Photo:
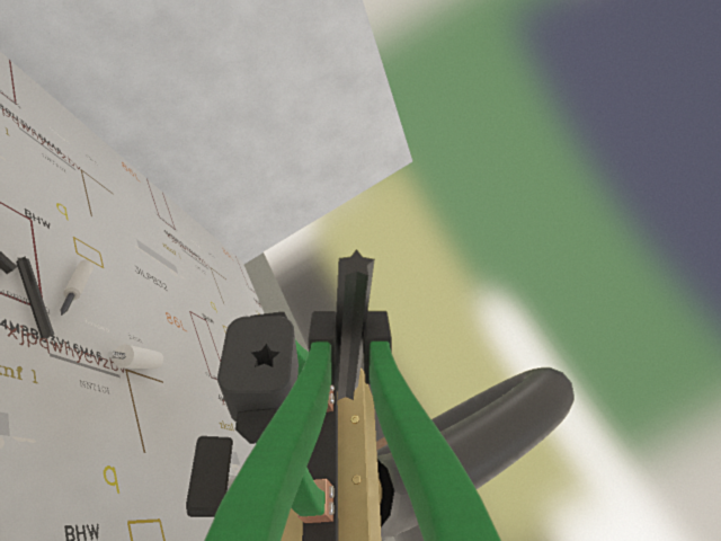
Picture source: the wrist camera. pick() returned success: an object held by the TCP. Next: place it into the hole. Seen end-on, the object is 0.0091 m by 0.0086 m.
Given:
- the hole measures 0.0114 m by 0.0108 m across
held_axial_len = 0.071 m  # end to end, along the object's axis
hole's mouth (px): (265, 356)
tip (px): (345, 390)
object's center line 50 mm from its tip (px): (352, 310)
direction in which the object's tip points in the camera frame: [-0.06, 0.63, 0.77]
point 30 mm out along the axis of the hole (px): (254, 308)
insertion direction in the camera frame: [-0.03, 0.66, 0.75]
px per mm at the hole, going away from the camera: 2.3
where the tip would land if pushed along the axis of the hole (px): (345, 393)
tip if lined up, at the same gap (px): (264, 353)
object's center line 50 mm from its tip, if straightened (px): (347, 305)

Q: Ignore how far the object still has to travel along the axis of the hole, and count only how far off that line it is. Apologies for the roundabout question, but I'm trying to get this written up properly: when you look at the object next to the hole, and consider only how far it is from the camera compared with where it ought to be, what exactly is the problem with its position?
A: It's too close to the camera

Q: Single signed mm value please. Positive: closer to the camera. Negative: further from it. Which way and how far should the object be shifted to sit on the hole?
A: -19.7

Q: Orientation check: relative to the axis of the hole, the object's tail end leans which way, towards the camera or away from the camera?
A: towards

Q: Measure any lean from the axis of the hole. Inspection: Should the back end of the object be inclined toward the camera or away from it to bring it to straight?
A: The back end should be inclined 2.5° away from the camera.

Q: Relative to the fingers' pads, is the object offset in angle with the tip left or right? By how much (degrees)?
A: left, 3.0 degrees

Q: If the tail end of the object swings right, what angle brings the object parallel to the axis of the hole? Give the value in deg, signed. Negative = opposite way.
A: -1.3
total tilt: 2.8 degrees
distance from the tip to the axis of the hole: 0.0342 m
